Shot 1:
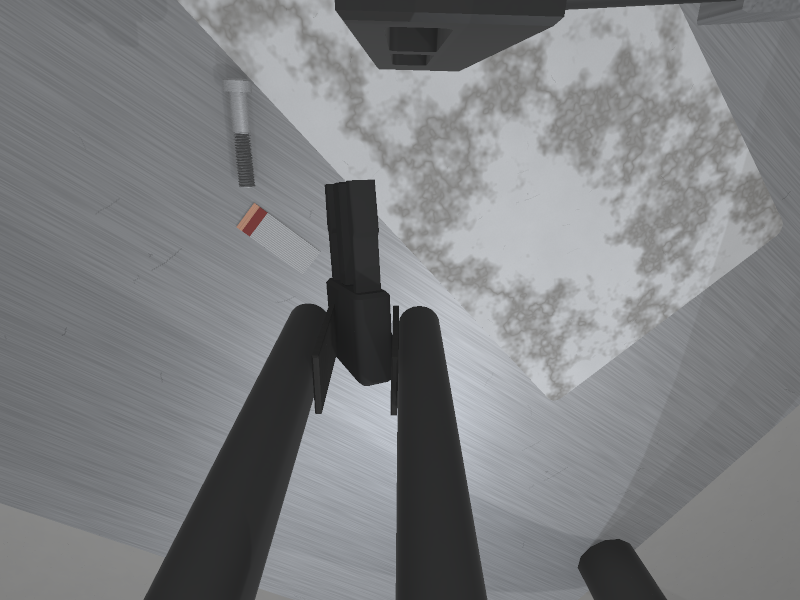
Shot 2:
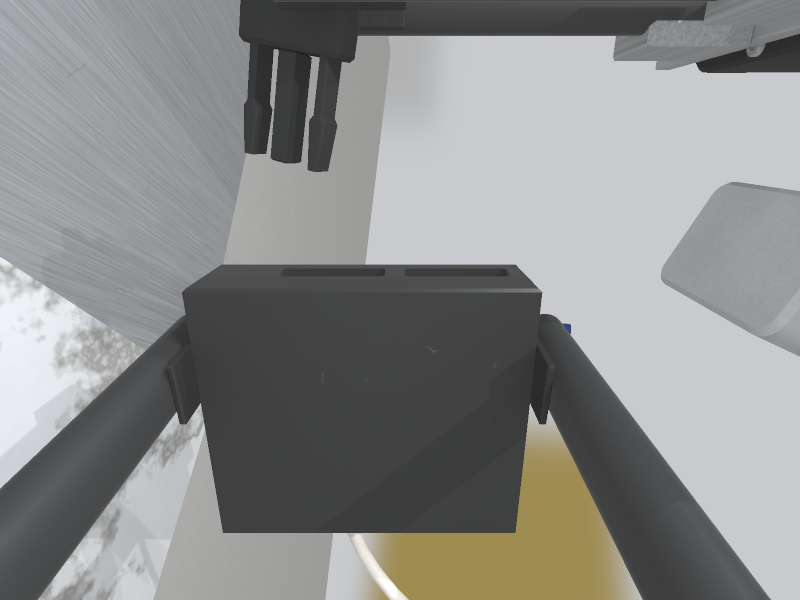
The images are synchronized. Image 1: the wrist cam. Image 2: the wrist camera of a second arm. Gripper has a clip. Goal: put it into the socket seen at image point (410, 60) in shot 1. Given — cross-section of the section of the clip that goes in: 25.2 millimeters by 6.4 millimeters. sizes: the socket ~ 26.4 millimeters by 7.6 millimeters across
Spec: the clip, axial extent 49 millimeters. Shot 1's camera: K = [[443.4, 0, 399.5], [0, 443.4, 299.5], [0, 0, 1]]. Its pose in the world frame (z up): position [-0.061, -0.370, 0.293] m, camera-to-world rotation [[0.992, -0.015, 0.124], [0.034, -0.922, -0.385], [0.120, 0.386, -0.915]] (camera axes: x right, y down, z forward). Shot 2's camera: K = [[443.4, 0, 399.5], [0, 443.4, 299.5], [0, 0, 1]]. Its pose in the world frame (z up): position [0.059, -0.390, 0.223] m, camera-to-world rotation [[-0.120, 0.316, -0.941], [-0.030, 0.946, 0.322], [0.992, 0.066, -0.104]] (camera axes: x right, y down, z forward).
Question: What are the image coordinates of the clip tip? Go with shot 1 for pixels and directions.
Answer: [347, 182]
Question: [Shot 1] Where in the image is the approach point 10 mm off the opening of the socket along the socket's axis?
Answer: [408, 115]
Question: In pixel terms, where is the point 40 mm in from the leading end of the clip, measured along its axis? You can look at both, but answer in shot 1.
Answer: [358, 334]
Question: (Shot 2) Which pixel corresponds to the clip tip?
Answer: [285, 161]
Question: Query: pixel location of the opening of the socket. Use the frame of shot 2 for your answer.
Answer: [333, 272]
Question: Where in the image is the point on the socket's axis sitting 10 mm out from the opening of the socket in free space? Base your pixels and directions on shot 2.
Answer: [330, 233]
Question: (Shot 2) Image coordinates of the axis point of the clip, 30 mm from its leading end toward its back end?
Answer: [297, 33]
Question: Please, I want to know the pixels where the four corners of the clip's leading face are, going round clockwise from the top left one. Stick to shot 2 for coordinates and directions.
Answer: [243, 152], [259, 152], [328, 171], [315, 172]
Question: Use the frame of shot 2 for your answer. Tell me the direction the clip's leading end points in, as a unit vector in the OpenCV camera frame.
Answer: [-0.19, 0.90, 0.39]
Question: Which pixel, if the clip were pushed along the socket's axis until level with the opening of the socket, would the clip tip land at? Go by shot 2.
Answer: [293, 258]
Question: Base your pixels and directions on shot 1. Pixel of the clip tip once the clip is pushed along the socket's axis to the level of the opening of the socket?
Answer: [345, 63]
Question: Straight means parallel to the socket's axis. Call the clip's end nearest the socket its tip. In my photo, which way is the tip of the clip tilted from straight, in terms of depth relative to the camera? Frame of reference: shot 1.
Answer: Away from the camera
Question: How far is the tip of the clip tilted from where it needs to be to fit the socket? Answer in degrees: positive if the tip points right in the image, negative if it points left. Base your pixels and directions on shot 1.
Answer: -3.6°
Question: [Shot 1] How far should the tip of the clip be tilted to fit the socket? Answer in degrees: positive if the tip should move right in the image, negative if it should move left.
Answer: +3.6°
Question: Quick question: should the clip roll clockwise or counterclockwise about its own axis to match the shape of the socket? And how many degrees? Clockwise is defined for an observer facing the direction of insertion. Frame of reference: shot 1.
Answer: counterclockwise, 23.5°
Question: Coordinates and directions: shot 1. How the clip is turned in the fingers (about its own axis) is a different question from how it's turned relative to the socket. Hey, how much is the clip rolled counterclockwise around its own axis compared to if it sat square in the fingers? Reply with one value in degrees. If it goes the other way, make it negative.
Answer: -23.1
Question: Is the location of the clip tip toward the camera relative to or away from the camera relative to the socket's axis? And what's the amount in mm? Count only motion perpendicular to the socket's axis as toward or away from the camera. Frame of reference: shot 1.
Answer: away, 14.0 mm
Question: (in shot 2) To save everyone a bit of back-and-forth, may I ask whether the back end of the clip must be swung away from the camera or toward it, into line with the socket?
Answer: Away
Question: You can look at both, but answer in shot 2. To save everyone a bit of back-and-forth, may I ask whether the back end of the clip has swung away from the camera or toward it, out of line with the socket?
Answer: Toward
